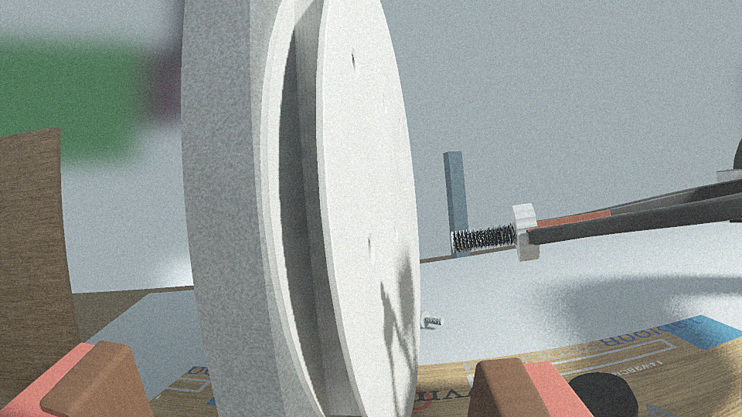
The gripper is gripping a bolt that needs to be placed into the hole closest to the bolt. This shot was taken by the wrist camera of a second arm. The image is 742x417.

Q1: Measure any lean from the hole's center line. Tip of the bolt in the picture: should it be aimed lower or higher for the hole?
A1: higher

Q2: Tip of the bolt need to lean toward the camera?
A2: Yes

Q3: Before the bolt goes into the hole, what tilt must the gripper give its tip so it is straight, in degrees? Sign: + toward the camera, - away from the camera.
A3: +5°
